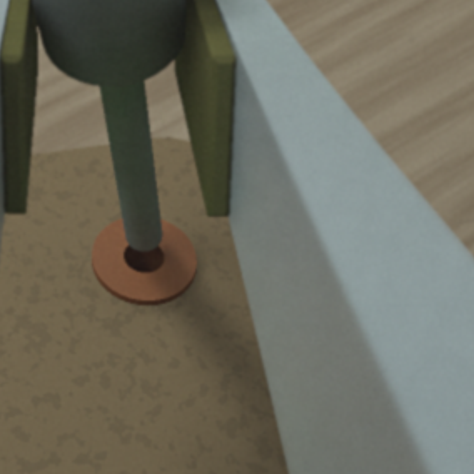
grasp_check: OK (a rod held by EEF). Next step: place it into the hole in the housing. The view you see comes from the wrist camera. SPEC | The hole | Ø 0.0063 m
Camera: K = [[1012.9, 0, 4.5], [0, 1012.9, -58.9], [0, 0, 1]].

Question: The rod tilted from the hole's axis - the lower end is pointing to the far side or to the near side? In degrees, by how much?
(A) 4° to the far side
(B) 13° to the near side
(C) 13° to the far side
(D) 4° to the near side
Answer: C

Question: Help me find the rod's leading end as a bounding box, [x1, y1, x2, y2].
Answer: [125, 218, 162, 252]

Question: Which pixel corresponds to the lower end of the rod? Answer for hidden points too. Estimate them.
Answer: (143, 234)

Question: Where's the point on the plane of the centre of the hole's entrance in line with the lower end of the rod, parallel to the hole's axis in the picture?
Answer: (143, 247)

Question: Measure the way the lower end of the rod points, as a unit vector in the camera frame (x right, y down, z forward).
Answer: [0.17, 0.68, 0.71]

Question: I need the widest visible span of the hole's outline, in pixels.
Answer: 41 px

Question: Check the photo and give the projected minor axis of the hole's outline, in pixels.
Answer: 33 px

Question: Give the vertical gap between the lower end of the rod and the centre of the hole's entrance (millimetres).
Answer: 2.9 mm

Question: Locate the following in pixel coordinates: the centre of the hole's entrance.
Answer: (143, 256)

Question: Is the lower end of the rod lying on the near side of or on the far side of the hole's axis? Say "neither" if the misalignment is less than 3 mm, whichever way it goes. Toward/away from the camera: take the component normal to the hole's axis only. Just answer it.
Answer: neither

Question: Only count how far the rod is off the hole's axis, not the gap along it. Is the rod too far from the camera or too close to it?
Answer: Too far from the camera, by 1.7 mm.

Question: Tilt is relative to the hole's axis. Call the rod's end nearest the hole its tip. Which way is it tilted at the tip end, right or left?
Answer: right

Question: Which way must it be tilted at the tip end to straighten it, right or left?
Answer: left

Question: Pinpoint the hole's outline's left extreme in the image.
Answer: (123, 254)

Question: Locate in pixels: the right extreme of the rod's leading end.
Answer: (162, 235)

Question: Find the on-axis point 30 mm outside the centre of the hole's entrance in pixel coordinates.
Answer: (151, 114)

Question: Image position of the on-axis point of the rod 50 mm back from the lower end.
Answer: (114, 35)

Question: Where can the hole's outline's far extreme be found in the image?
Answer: (144, 240)
